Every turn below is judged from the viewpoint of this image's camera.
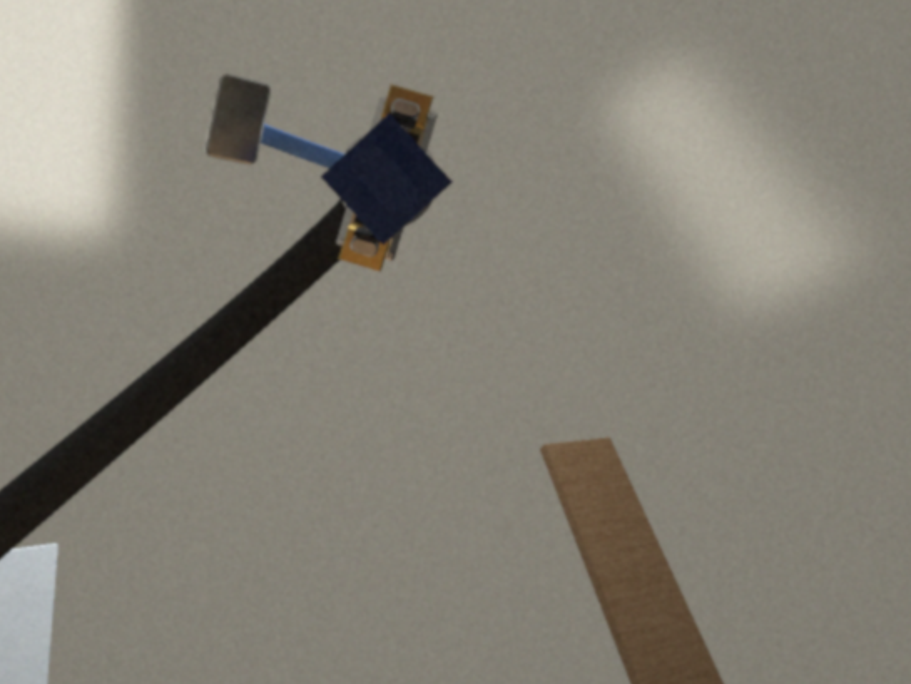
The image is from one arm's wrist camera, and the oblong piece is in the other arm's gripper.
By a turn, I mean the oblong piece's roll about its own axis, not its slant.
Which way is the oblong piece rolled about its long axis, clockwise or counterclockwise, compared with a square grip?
clockwise
